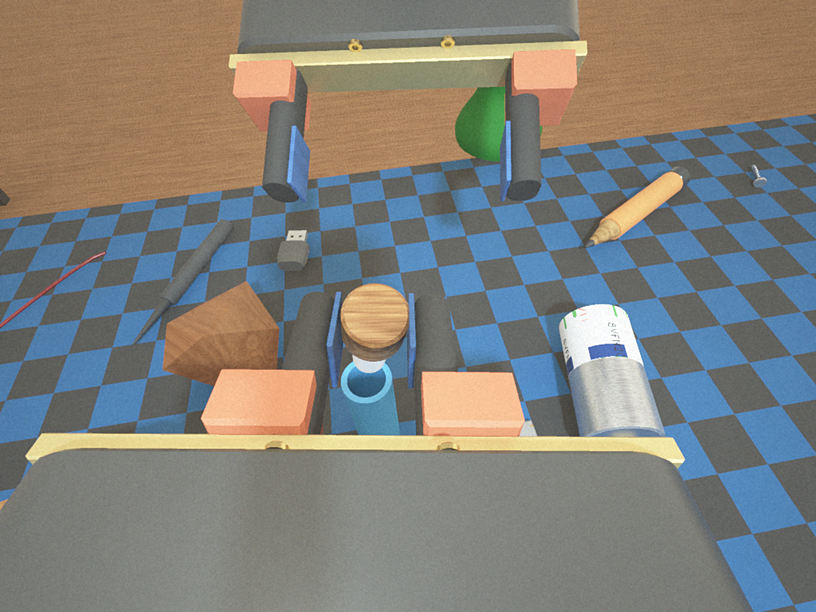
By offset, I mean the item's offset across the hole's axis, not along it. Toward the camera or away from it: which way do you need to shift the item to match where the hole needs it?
Toward

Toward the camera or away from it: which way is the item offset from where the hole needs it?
Away

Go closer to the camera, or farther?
Closer.

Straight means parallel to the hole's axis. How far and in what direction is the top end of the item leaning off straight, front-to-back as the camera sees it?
15° toward the camera

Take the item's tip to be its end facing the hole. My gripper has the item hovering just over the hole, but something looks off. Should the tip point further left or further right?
Further right.

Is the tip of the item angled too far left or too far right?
Too far left

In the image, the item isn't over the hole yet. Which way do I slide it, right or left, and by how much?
Left, 2.8 mm
